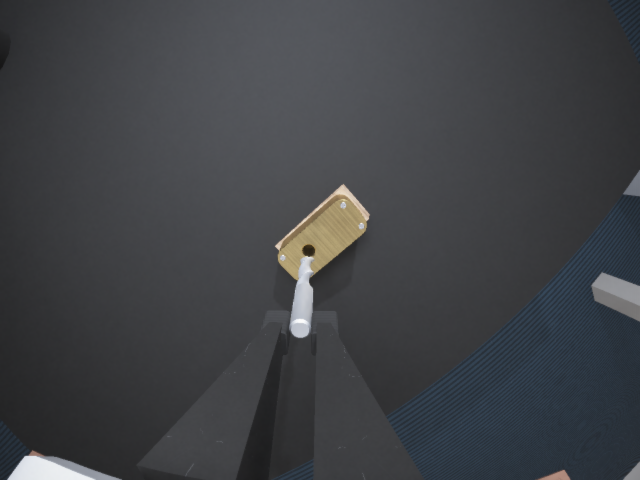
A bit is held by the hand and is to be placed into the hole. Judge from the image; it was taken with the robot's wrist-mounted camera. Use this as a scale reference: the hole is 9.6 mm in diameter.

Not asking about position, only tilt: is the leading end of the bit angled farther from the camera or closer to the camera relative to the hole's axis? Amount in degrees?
0.0°
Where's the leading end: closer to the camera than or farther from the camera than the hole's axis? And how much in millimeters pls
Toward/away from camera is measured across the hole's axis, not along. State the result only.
2 mm closer
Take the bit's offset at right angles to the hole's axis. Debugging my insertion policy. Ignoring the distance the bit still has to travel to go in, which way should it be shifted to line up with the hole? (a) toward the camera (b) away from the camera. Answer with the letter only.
b
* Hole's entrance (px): (308, 251)
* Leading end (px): (307, 260)
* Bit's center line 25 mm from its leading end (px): (306, 274)
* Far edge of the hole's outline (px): (308, 257)
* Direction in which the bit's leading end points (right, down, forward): [0.00, -0.27, 0.96]
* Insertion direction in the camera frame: [0.00, -0.27, 0.96]
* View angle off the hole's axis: 18.0°
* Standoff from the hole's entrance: 26 mm
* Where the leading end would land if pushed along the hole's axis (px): (308, 248)
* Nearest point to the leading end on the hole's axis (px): (307, 262)
